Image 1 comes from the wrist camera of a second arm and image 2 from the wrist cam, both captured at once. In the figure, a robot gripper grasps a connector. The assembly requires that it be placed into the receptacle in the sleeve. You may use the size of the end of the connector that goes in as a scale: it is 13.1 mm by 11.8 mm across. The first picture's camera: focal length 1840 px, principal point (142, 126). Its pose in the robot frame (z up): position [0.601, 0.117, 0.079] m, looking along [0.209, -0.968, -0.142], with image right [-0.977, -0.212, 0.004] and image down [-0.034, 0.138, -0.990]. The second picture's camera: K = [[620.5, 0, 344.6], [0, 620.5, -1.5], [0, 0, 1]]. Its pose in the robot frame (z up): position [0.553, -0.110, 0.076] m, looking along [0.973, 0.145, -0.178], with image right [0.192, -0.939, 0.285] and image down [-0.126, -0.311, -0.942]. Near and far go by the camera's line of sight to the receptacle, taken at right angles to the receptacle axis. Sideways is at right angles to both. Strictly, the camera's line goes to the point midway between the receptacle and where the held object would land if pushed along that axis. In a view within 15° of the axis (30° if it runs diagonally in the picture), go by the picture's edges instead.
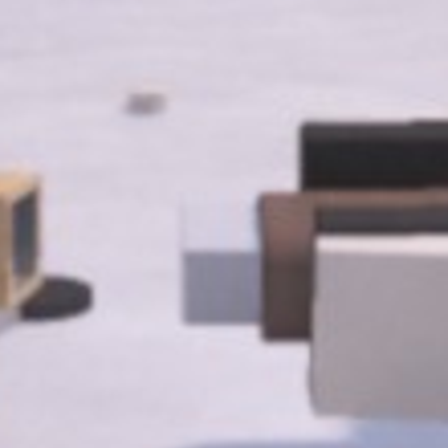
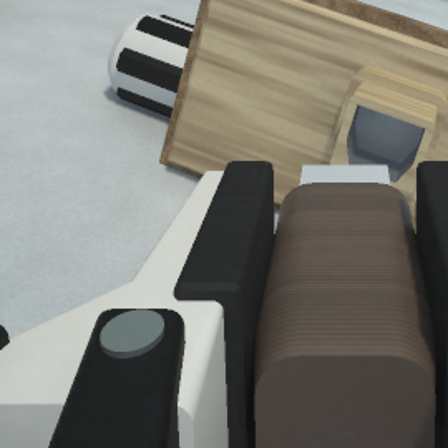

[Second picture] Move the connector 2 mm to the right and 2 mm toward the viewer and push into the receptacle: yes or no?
No. Swing the connector's rear end 11° to the left, pivoting on its tip. Turn it 17° clockwise, as seen from its rear end. Then make that move, and push it straight in.
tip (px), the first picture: (181, 267)
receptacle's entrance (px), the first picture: (25, 240)
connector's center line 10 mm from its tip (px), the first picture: (261, 266)
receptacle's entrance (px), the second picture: (381, 145)
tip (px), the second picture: (345, 199)
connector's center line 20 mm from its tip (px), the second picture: (345, 278)
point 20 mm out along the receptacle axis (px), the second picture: (364, 191)
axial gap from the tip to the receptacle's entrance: 21 mm
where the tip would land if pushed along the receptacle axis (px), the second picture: (366, 150)
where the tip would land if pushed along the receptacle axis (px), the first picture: (20, 258)
